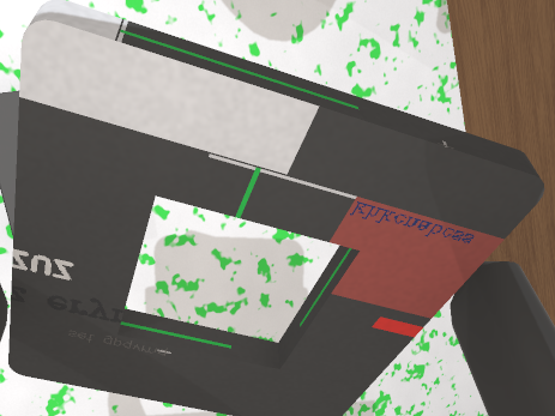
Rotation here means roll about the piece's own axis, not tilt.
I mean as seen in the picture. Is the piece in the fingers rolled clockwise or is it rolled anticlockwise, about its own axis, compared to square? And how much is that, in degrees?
17 degrees clockwise
